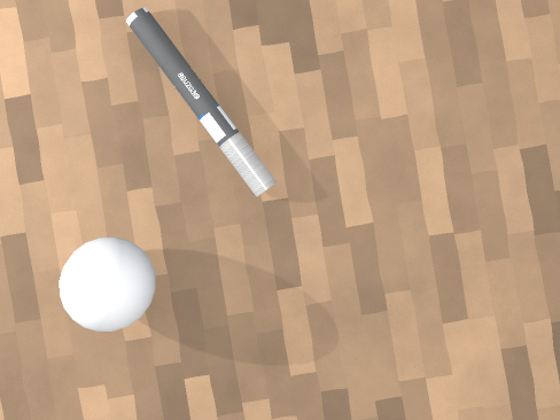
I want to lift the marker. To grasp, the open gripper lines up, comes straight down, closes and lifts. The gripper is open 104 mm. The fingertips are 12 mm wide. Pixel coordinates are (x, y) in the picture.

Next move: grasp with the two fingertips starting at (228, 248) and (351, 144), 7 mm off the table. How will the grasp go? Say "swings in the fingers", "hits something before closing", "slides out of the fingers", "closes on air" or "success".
closes on air
